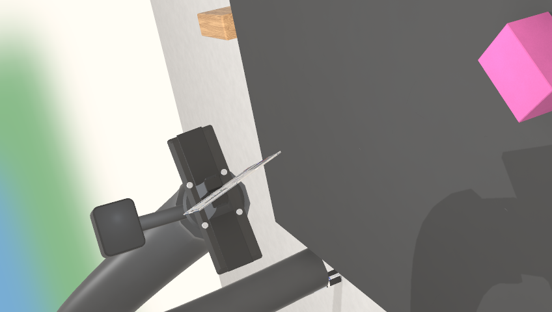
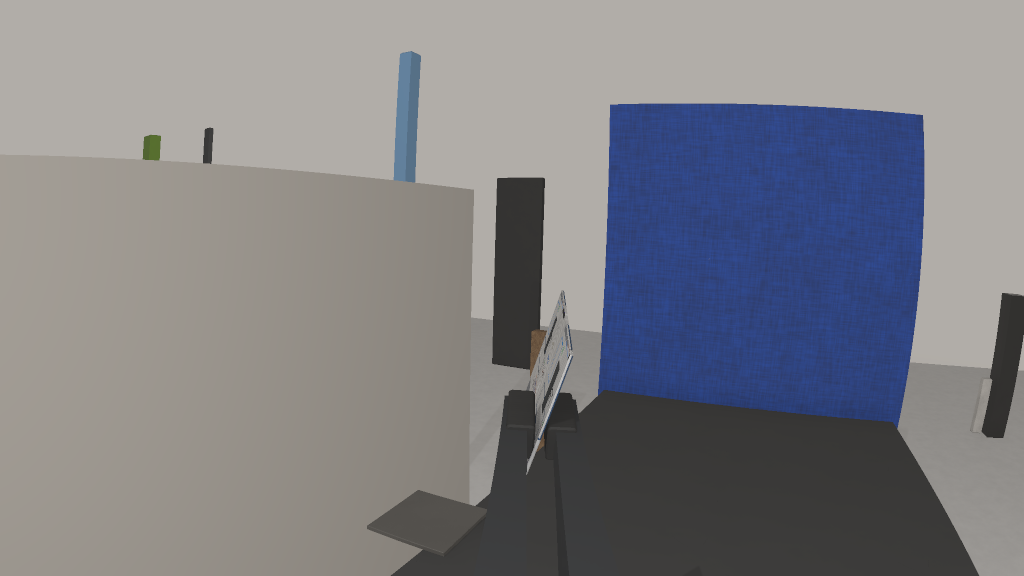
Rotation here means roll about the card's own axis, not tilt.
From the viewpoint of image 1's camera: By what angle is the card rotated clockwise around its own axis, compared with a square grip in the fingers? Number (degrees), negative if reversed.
-15

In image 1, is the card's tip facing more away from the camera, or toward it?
Toward

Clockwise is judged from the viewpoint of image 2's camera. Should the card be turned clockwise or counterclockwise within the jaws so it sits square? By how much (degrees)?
Counterclockwise, 15°

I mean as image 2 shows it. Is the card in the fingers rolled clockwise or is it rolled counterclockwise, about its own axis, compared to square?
Clockwise
